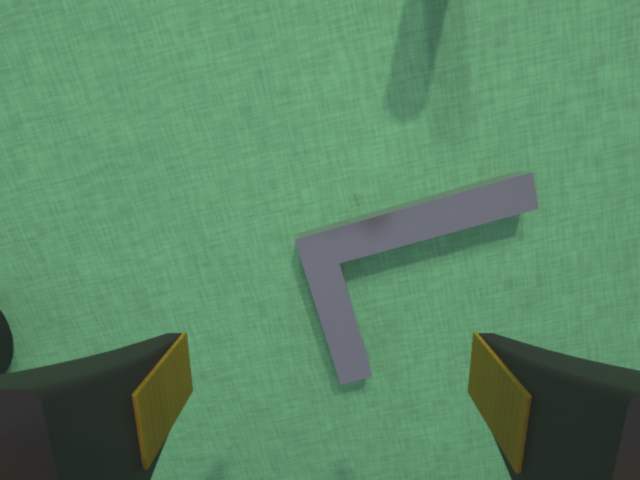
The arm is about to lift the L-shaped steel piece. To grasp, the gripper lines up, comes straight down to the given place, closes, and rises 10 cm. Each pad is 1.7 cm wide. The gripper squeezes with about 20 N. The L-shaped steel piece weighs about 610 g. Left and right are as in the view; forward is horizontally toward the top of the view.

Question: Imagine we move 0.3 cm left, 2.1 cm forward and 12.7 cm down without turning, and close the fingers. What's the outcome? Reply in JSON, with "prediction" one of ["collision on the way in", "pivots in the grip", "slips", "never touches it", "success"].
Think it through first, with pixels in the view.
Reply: Open fingertips: (263, 211) and (385, 210)
Their height above the table: 0.7 cm
Way in: a finger hits the L-shaped steel piece at (388, 212).
Answer: {"prediction": "collision on the way in"}
